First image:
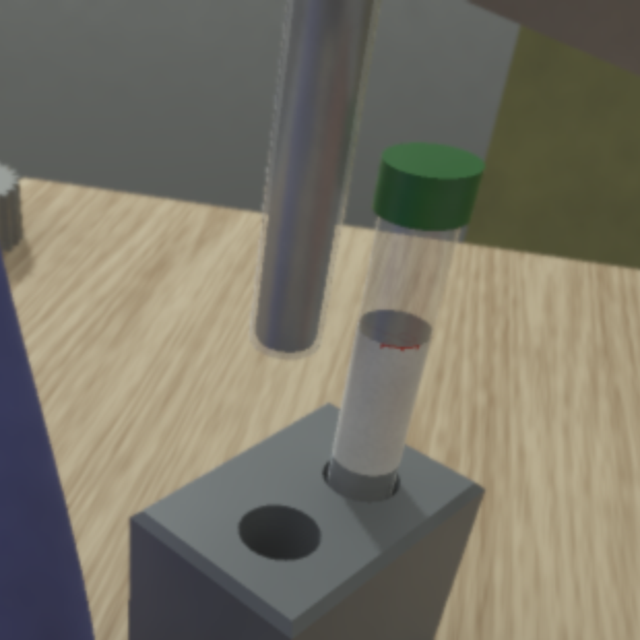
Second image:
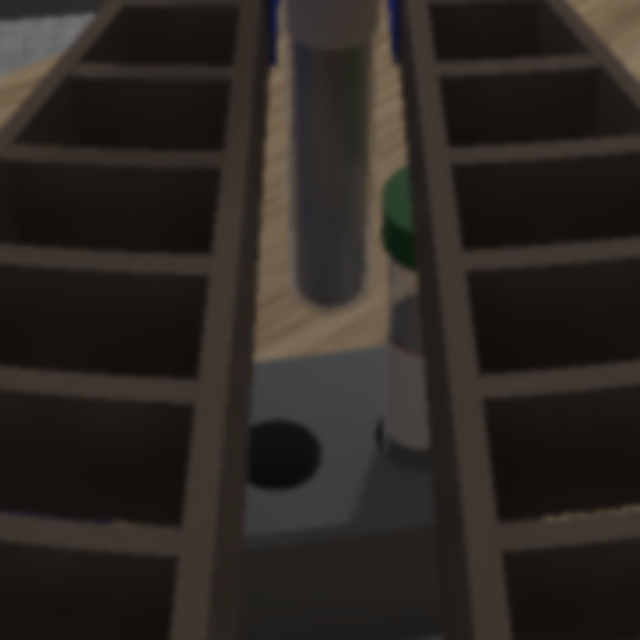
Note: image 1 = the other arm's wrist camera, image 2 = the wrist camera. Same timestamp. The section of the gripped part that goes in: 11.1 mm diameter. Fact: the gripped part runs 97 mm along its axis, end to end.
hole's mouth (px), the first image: (279, 531)
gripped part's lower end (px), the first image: (284, 343)
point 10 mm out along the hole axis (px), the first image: (287, 483)
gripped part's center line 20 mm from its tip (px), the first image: (302, 216)
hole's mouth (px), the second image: (276, 454)
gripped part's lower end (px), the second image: (329, 288)
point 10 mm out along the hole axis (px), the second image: (273, 420)
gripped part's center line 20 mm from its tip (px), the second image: (330, 191)
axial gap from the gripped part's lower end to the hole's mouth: 25.3 mm
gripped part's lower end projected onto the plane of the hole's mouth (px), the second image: (331, 386)
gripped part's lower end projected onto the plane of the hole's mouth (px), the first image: (266, 472)
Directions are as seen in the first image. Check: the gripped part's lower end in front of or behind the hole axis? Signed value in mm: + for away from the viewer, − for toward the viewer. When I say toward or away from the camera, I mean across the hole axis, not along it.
14.8
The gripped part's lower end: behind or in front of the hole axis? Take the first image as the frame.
behind
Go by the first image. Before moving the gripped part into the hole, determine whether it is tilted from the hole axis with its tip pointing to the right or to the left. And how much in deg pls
left, 0.3°
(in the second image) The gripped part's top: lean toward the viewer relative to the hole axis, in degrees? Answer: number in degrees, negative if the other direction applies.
-0.5
